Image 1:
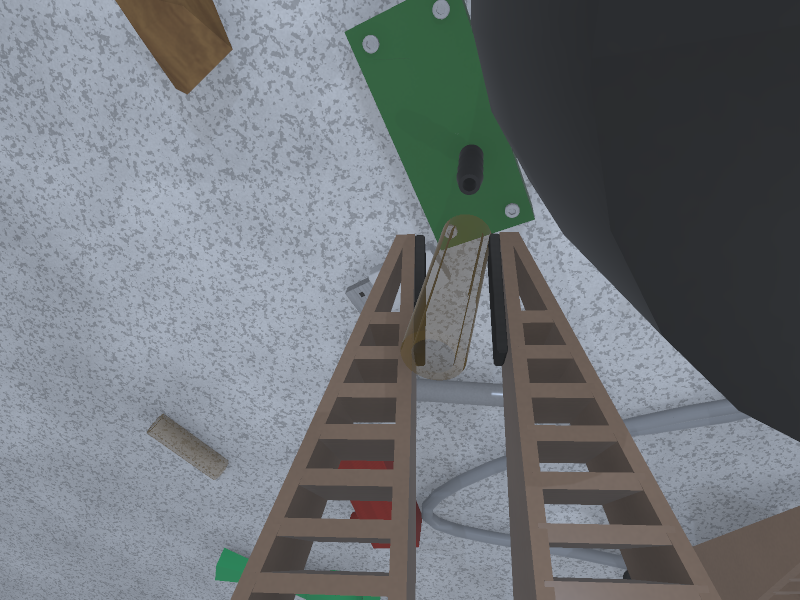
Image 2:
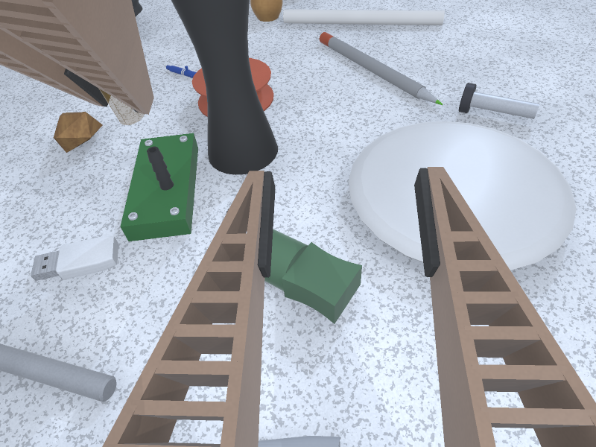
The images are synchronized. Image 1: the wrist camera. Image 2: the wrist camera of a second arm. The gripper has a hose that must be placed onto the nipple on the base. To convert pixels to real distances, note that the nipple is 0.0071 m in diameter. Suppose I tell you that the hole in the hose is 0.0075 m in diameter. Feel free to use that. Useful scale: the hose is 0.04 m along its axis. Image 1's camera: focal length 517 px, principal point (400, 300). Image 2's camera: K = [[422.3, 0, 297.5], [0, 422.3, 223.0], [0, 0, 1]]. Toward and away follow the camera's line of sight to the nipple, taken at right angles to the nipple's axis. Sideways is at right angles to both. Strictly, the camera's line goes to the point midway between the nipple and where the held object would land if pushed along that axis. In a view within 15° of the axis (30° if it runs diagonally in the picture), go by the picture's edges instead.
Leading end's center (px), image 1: (466, 236)
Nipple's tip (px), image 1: (469, 184)
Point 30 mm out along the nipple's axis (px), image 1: (465, 236)
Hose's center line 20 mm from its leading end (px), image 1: (452, 287)
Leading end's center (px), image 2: (132, 117)
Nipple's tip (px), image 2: (152, 150)
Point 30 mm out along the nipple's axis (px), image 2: (130, 94)
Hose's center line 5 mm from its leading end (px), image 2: (126, 107)
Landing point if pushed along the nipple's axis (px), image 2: (148, 155)
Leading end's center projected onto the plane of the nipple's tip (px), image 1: (469, 200)
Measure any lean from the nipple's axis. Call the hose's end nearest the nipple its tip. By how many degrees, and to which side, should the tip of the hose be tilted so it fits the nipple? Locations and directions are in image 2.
8° to the left
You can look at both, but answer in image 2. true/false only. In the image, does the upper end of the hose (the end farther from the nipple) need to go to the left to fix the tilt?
false
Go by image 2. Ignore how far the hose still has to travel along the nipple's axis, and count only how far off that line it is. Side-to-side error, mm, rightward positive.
-2.8 mm
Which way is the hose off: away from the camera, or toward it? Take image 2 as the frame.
toward
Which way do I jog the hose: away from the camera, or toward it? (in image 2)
away
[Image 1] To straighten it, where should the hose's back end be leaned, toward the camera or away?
It should be leaned toward the camera.
